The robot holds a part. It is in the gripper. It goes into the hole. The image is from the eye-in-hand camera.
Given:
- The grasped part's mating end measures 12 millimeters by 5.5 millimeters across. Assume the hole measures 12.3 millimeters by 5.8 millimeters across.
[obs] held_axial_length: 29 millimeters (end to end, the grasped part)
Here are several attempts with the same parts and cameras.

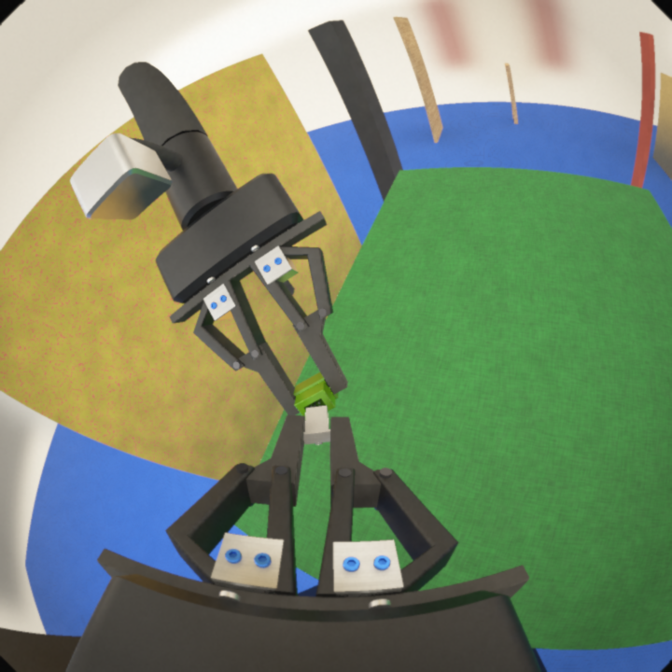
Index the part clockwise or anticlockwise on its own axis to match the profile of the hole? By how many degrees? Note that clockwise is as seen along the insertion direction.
anticlockwise, 24.0°
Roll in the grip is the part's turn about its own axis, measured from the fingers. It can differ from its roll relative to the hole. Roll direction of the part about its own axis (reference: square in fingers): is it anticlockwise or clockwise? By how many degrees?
anticlockwise, 8.7°
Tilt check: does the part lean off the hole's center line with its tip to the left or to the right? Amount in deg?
left, 2.7°
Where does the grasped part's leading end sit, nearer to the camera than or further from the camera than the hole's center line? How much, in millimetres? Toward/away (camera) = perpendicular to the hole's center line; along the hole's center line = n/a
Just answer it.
further, 0.6 mm
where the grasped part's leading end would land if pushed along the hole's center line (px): (317, 407)

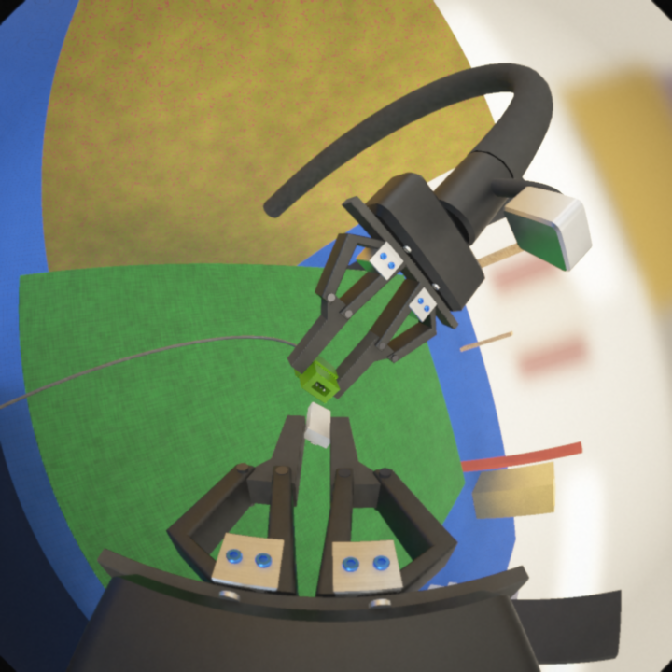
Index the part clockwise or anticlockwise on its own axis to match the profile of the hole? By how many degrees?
clockwise, 13.5°
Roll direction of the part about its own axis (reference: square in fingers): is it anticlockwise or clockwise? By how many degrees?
clockwise, 29.6°
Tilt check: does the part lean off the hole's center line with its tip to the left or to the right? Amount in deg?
right, 9.4°
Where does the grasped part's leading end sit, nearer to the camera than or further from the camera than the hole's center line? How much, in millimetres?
further, 4.1 mm
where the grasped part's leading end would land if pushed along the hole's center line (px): (315, 396)

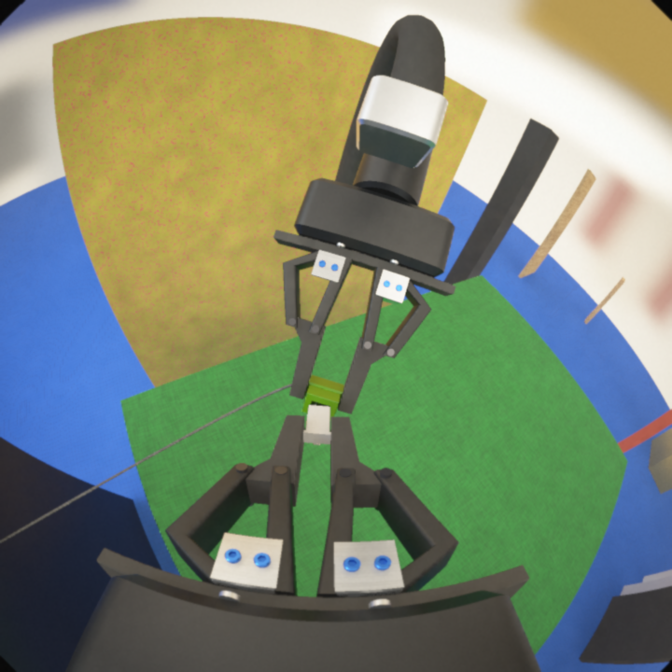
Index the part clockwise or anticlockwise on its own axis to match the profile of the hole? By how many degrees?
clockwise, 11.5°
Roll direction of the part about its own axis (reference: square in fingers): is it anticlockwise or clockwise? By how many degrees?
clockwise, 3.4°
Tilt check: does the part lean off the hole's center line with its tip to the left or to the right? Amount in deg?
left, 5.6°
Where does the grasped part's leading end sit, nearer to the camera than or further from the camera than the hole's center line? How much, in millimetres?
nearer, 3.5 mm
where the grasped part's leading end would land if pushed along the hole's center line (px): (321, 402)

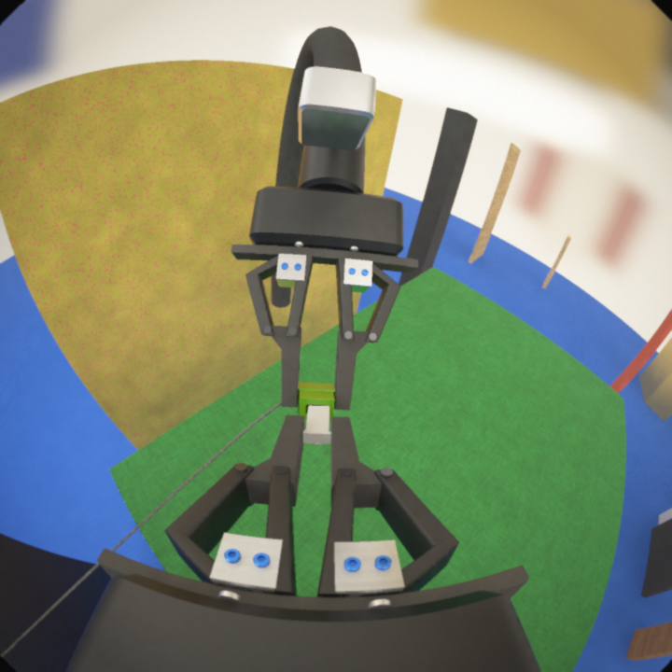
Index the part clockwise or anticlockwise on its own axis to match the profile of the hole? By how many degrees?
clockwise, 3.0°
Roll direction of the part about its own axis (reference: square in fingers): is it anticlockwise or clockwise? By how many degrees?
0.0°
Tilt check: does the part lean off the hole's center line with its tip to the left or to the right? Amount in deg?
right, 4.1°
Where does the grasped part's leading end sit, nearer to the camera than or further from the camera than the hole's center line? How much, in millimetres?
nearer, 0.3 mm
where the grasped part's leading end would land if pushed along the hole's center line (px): (319, 409)

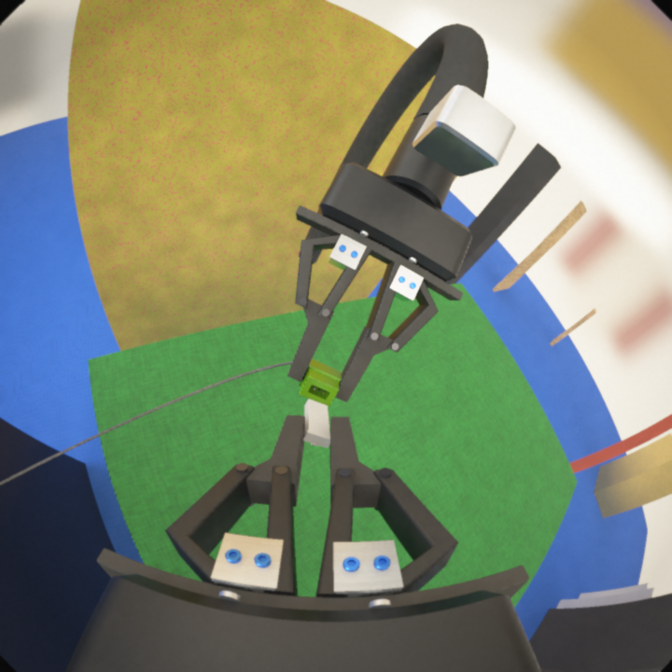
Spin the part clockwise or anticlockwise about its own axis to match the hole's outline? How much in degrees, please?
anticlockwise, 0.6°
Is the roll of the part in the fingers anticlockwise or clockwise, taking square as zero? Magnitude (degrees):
clockwise, 25.5°
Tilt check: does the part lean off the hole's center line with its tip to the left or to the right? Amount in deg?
left, 4.7°
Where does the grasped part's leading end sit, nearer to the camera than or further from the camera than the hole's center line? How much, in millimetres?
further, 3.2 mm
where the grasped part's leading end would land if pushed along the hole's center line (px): (316, 396)

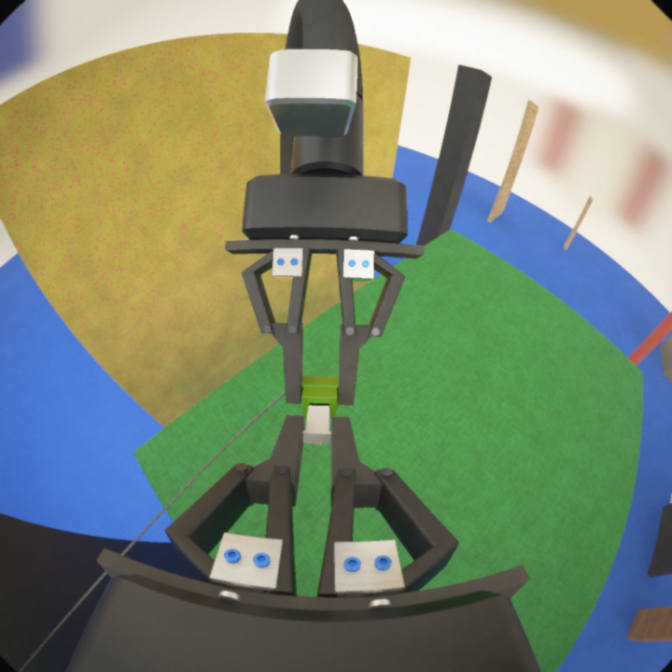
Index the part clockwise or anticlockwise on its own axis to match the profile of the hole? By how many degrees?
0.0°
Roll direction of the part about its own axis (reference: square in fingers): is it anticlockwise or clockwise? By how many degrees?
0.0°
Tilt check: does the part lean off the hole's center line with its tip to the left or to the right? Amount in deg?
0.0°
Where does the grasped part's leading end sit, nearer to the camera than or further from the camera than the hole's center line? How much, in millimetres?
0.0 mm
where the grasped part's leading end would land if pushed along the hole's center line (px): (319, 407)

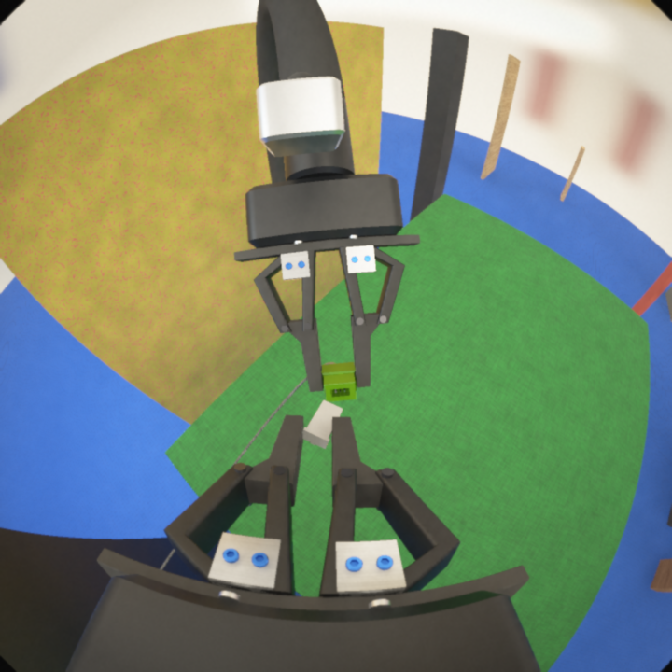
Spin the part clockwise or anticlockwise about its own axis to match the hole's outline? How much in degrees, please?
anticlockwise, 23.5°
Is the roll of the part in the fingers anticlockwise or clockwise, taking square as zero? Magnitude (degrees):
clockwise, 16.3°
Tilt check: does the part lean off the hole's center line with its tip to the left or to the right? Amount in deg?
right, 18.3°
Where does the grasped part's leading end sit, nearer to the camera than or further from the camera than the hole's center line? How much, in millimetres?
nearer, 5.6 mm
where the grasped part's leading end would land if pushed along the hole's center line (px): (331, 385)

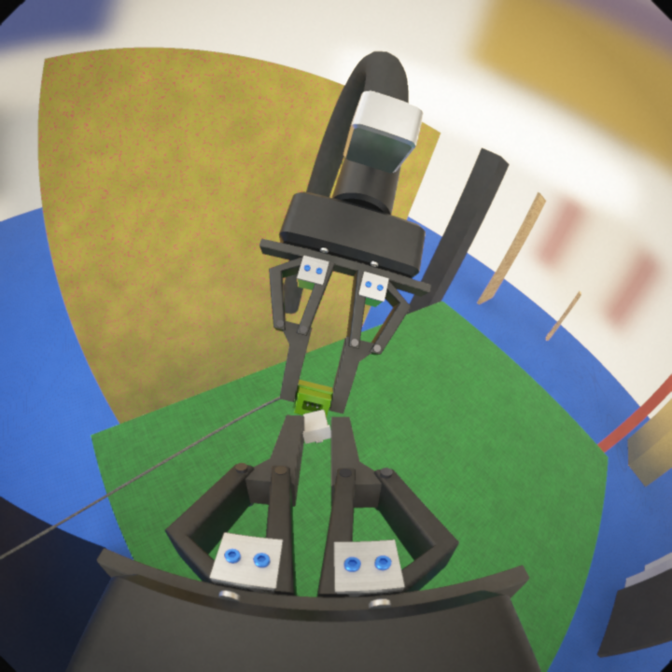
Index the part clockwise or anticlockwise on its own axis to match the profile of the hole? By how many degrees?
clockwise, 27.2°
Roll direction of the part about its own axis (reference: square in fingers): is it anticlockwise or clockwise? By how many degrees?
anticlockwise, 14.3°
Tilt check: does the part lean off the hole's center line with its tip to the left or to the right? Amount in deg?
left, 2.8°
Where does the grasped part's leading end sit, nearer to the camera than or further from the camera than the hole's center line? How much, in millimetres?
further, 3.2 mm
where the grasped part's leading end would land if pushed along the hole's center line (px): (314, 412)
